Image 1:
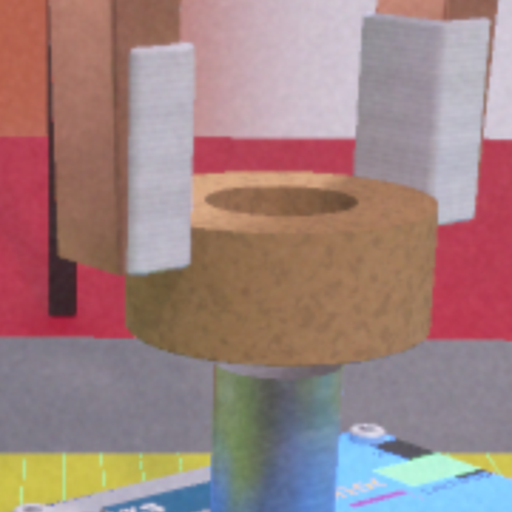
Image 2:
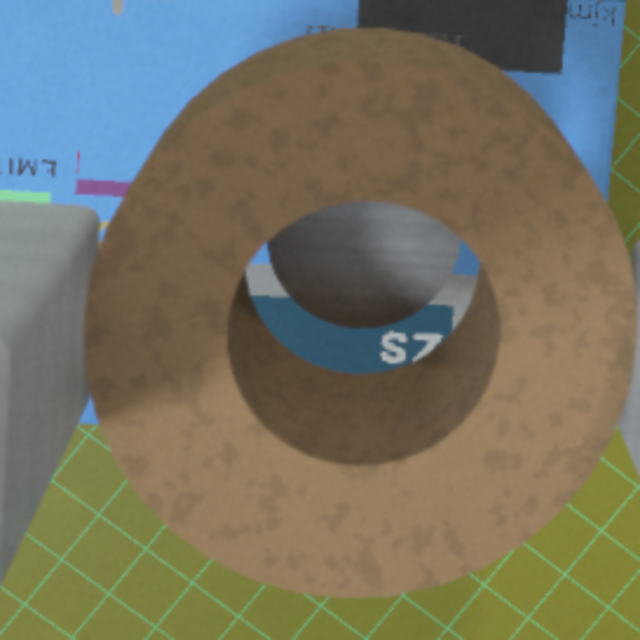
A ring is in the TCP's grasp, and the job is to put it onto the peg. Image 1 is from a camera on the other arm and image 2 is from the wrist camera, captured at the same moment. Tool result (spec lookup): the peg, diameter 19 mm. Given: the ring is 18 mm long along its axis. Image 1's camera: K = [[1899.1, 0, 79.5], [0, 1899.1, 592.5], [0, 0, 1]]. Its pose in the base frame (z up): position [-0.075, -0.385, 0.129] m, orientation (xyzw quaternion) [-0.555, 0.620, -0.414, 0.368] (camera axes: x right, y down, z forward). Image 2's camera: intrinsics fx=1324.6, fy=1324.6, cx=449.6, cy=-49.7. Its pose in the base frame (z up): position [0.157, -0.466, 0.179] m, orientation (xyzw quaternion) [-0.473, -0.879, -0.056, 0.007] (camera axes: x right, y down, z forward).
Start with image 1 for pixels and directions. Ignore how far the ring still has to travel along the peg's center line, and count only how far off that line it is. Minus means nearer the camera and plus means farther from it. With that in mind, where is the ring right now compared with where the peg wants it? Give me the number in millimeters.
+0.7 mm
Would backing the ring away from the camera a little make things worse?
Yes
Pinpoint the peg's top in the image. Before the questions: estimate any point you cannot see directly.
(278, 361)
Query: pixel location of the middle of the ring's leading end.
(276, 325)
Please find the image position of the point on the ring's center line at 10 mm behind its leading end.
(279, 257)
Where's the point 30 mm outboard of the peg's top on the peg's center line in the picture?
(288, 154)
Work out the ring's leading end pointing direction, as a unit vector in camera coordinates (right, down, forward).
[0.00, 0.92, 0.39]
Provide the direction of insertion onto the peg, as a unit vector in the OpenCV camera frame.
[0.00, 0.92, 0.39]
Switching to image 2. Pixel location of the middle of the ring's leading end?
(363, 261)
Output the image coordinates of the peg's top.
(364, 234)
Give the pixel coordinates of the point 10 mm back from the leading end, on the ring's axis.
(364, 298)
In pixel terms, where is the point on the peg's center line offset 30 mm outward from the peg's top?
(364, 356)
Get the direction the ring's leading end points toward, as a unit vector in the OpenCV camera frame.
[-0.07, -0.09, 0.99]
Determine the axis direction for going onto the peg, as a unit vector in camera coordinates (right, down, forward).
[-0.06, -0.09, 0.99]
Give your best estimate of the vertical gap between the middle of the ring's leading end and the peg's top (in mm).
5.2
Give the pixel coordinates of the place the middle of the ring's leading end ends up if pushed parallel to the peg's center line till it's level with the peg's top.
(363, 243)
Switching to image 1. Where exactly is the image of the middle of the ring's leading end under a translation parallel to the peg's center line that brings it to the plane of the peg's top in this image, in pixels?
(274, 359)
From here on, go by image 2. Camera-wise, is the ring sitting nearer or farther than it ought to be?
farther
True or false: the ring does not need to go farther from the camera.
True
